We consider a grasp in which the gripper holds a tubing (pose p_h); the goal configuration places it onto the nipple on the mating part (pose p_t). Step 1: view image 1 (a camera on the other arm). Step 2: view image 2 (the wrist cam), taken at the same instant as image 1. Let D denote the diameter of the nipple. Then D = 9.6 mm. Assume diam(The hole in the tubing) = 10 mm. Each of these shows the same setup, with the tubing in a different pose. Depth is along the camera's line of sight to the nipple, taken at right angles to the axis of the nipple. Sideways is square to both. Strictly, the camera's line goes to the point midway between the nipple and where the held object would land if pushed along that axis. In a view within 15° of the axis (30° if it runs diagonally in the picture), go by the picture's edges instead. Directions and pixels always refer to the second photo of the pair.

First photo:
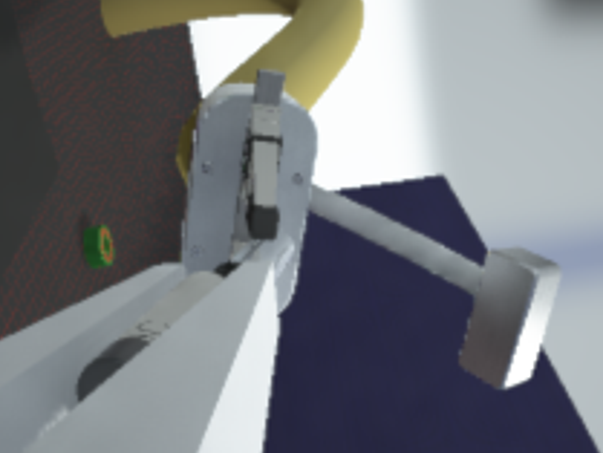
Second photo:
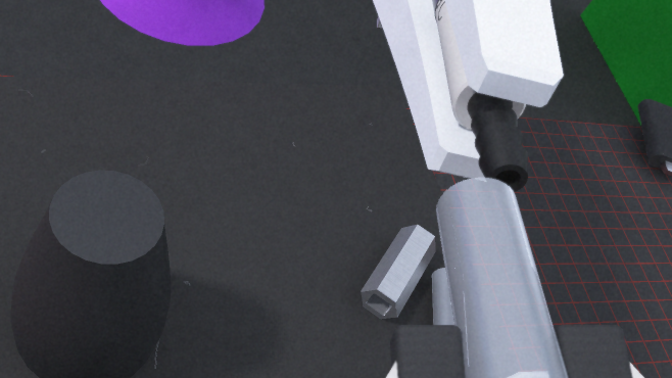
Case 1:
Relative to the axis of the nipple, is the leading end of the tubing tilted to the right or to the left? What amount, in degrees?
left, 1 degree

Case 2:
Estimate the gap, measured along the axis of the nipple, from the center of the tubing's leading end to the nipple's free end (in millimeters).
8 mm

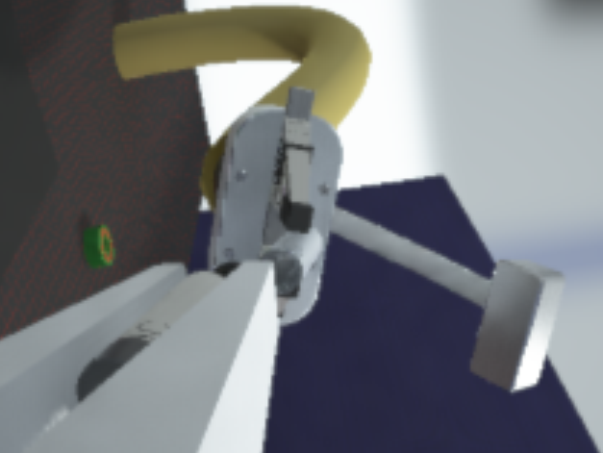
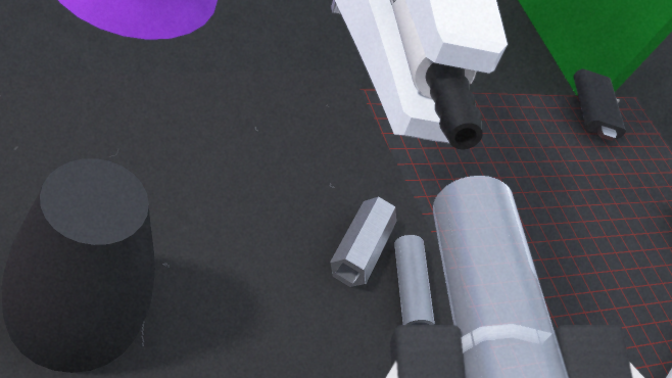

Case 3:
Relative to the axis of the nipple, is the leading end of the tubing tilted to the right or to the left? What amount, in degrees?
right, 3 degrees

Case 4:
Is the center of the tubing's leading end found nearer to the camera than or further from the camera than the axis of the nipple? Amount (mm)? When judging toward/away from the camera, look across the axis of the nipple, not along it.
nearer, 9 mm

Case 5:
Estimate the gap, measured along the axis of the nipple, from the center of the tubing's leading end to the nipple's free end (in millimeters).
30 mm
